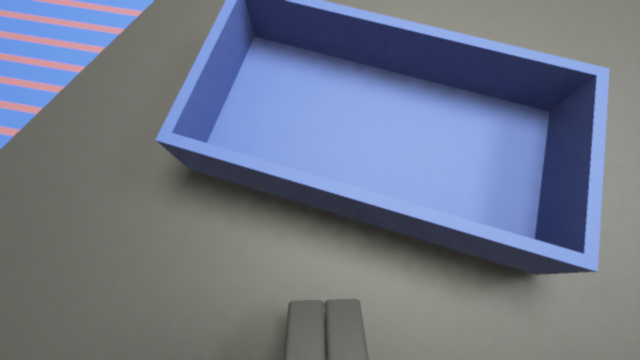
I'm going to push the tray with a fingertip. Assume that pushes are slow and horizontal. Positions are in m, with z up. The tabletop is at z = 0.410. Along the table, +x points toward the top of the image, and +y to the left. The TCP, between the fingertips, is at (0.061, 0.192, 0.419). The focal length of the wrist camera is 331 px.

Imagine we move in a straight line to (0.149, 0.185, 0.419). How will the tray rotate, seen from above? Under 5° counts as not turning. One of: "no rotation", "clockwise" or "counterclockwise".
clockwise

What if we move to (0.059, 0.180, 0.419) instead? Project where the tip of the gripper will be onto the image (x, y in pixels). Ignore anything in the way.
(360, 321)

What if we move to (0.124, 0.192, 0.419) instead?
(323, 141)
